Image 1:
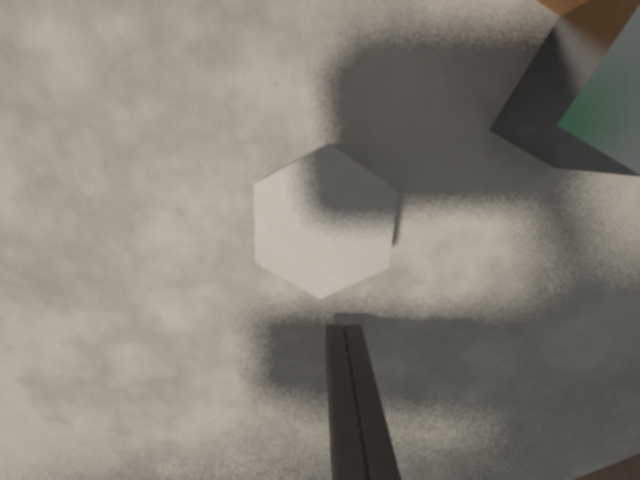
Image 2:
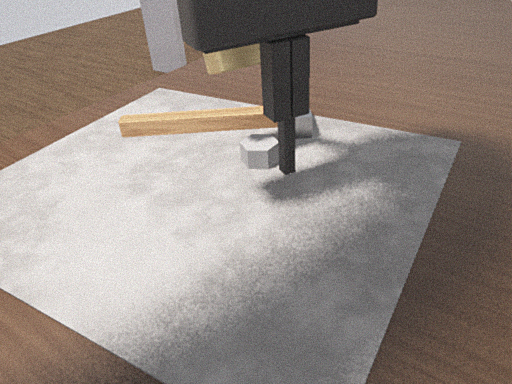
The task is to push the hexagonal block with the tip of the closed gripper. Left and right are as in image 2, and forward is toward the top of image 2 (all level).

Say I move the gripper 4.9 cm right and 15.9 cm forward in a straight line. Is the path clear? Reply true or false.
false
